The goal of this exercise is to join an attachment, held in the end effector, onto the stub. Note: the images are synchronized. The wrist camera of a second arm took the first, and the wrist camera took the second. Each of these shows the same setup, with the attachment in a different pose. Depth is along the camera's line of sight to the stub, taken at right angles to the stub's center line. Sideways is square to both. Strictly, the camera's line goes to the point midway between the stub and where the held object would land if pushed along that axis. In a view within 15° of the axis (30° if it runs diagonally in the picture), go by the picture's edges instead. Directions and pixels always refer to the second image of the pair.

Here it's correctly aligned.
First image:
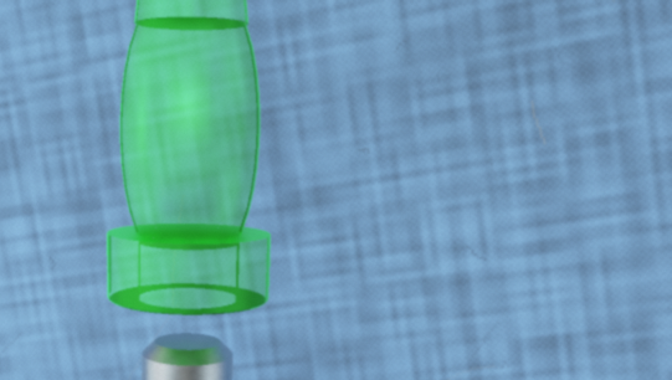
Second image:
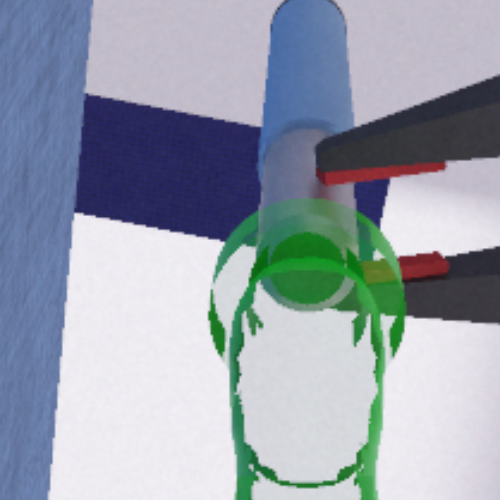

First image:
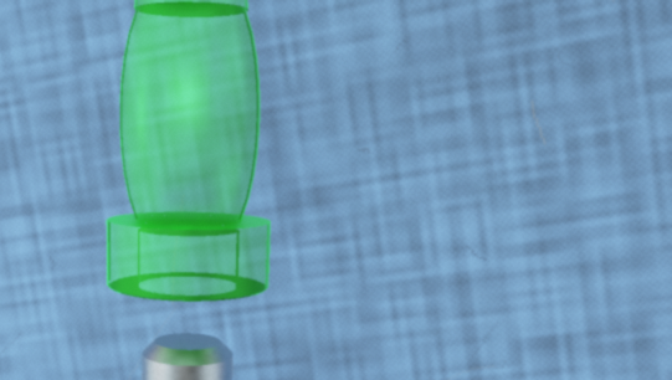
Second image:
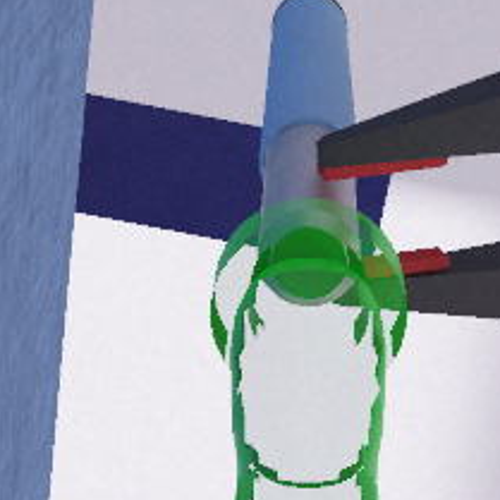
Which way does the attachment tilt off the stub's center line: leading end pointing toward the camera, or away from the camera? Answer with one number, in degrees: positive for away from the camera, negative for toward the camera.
0
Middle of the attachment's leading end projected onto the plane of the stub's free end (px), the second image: [308, 263]
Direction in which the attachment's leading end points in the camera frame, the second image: [0.02, -0.41, 0.91]

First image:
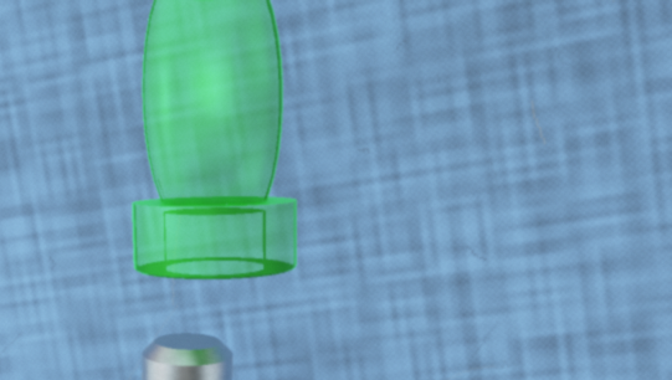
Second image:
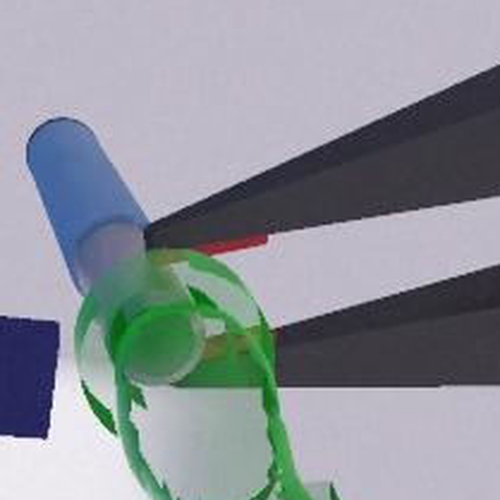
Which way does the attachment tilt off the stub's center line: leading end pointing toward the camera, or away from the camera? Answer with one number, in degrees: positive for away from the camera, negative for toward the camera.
-1
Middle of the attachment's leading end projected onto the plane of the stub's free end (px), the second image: [155, 314]
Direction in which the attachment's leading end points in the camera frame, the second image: [-0.19, -0.34, 0.92]

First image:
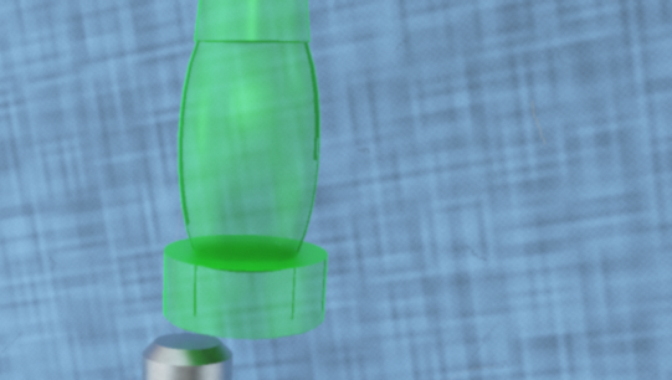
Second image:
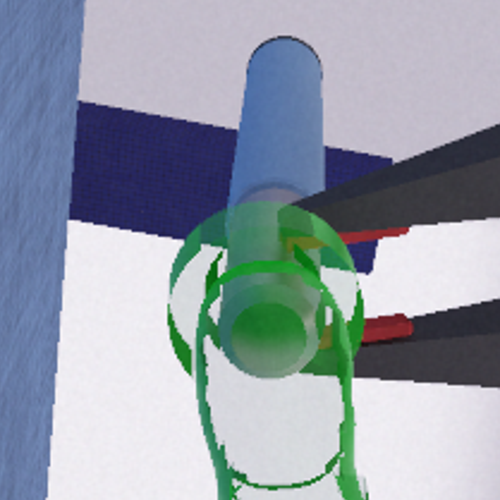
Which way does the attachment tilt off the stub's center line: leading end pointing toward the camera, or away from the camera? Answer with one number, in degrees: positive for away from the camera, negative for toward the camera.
1
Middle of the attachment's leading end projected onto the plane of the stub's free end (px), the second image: [263, 278]
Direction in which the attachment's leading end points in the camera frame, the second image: [-0.06, -0.41, 0.91]

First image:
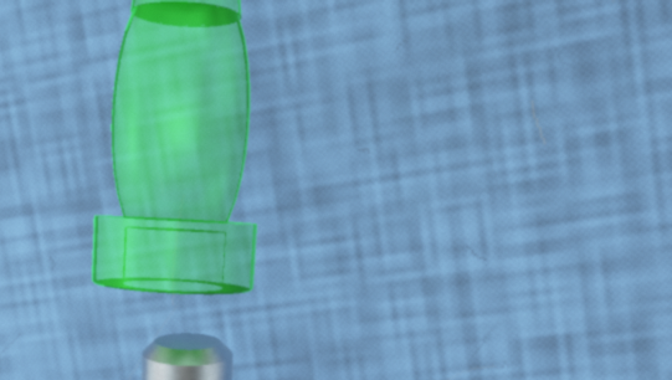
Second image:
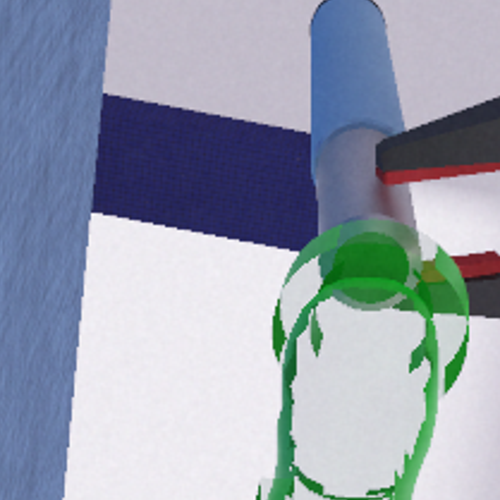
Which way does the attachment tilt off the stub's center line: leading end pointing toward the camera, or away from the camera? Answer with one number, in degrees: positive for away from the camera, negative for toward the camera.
3
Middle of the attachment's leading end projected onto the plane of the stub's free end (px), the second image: [371, 284]
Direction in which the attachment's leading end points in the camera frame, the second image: [0.11, -0.38, 0.92]

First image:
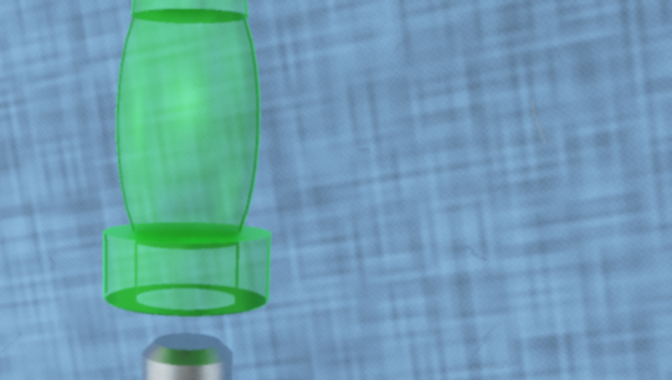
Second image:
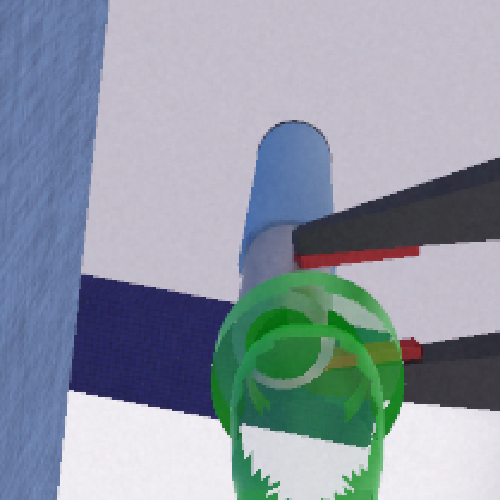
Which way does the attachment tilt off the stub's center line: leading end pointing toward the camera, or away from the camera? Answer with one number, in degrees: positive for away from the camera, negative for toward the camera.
0
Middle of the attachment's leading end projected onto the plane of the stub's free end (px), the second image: [307, 344]
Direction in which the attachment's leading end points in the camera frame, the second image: [0.02, -0.30, 0.95]
